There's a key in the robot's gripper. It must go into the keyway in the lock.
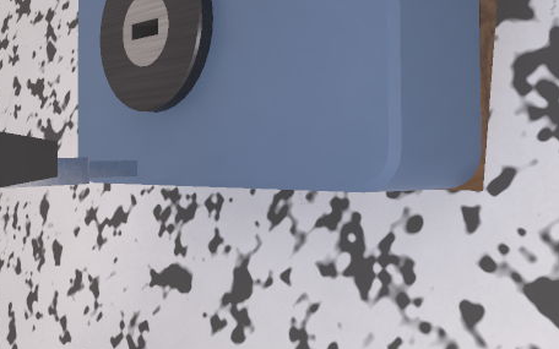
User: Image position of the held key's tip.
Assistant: [130, 168]
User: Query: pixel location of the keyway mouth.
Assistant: [145, 29]
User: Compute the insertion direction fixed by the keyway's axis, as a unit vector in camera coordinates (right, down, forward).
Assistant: [0.77, 0.02, 0.64]
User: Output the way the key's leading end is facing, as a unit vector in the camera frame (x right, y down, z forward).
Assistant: [0.58, 0.02, 0.81]
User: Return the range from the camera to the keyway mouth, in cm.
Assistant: 12.8 cm
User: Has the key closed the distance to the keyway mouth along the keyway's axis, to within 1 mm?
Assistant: no
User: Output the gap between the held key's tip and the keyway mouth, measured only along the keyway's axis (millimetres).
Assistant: 7.2
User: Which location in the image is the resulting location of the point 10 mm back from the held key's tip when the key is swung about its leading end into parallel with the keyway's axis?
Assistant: [79, 168]
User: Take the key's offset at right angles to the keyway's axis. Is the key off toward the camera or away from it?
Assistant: toward
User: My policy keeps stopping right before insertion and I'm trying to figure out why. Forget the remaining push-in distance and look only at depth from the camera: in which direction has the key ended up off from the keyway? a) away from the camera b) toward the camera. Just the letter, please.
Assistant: b
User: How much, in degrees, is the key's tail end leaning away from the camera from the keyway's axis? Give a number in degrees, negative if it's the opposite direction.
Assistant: -15
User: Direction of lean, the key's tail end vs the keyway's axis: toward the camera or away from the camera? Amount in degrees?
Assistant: 15 degrees toward
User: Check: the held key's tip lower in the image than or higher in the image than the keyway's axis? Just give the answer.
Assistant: lower
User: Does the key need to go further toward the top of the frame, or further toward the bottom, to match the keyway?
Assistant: Further toward the top
